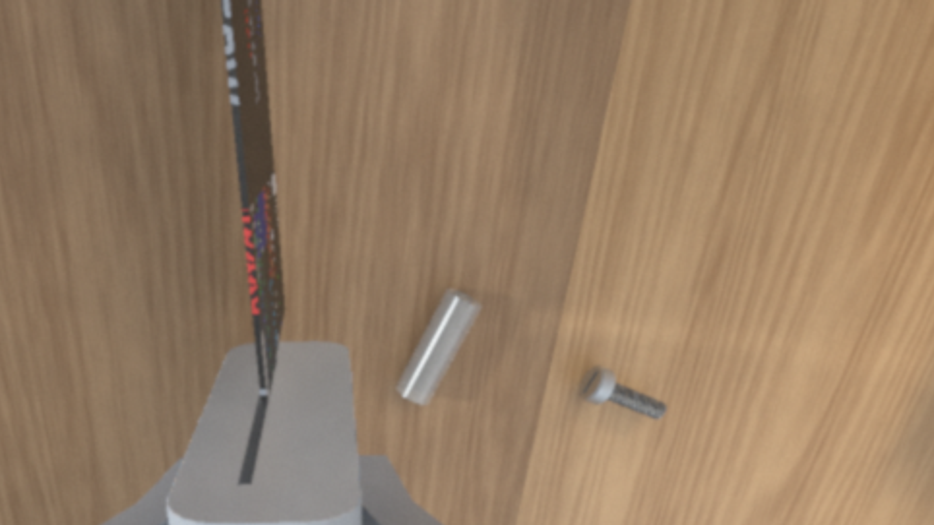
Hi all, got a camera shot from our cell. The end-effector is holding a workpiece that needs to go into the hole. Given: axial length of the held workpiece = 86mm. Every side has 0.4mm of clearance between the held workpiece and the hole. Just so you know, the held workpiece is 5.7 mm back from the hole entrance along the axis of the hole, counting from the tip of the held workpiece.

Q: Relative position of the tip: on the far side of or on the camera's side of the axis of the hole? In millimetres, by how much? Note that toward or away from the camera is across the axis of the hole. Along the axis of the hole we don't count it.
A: 12.8 mm to the far side

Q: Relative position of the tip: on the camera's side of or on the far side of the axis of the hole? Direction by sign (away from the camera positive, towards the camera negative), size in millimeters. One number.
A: +12.8

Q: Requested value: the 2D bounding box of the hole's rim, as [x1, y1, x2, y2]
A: [237, 358, 277, 482]

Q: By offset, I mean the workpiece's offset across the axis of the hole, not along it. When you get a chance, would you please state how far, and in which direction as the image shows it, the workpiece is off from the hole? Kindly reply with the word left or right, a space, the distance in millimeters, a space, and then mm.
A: right 2.8 mm

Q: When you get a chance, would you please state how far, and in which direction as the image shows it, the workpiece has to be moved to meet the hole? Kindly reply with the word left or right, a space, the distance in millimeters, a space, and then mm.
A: left 2.8 mm

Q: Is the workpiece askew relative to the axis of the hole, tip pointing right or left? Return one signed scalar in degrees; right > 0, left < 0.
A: +2

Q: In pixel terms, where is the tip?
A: (275, 348)

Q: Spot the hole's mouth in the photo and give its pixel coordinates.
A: (261, 408)

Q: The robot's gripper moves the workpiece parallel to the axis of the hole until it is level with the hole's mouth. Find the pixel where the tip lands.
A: (277, 381)
